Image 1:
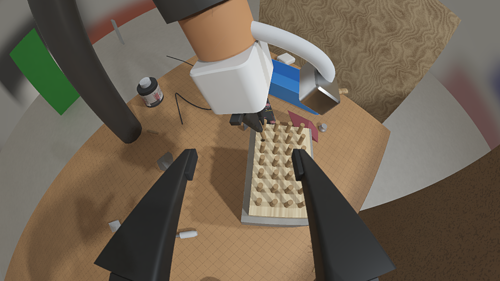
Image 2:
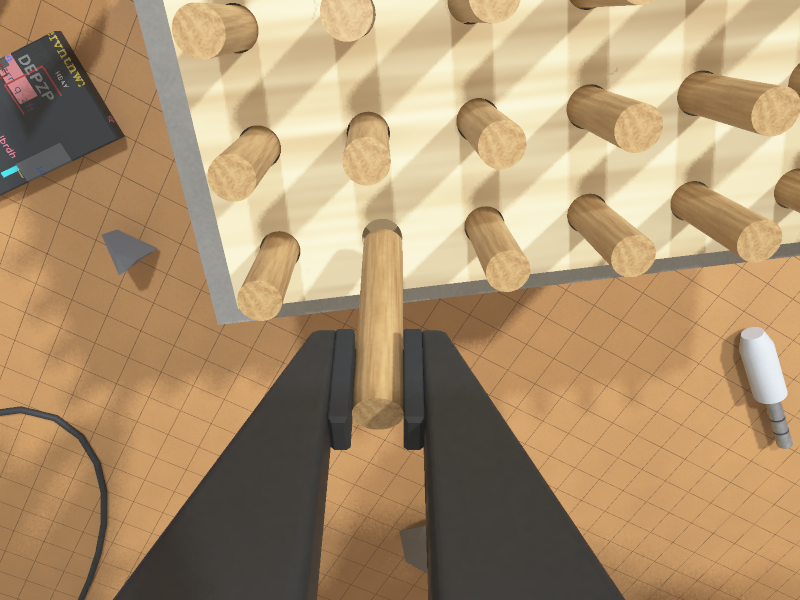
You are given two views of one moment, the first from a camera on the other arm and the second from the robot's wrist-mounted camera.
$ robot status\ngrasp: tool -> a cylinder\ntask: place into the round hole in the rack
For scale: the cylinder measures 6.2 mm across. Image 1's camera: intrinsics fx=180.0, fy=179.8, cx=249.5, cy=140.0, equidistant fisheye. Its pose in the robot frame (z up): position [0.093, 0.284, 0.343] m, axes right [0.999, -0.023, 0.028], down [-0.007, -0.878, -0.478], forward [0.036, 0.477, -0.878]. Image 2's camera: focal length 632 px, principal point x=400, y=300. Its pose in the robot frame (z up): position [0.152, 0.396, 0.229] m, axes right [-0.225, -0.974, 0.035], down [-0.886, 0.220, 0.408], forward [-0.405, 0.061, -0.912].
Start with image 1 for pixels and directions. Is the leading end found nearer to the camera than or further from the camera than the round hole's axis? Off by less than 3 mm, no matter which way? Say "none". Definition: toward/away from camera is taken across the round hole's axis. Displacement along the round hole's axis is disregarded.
none
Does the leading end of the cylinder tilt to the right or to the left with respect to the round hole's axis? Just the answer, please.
Right
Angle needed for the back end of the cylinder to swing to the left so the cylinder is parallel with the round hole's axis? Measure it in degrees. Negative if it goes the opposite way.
-19
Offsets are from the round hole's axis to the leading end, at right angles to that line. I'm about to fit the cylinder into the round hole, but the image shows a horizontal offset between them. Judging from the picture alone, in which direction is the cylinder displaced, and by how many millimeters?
Right, 1.4 mm.
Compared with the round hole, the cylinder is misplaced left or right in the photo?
Right
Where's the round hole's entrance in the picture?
x=262, y=139
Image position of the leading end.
x=264, y=137
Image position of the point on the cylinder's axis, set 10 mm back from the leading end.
x=262, y=133
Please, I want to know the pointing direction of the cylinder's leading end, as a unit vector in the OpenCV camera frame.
[0.28, 0.54, 0.79]
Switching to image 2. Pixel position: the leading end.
x=383, y=244
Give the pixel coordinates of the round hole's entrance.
x=382, y=238
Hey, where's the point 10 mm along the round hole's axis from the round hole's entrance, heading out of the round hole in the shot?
x=382, y=258
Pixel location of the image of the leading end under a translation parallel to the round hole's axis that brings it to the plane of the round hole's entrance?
x=382, y=230
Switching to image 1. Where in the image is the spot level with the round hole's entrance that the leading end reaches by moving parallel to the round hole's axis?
x=263, y=139
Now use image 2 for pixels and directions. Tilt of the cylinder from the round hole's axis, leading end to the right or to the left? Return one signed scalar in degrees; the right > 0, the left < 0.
2
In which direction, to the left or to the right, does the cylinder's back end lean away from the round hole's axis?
Left
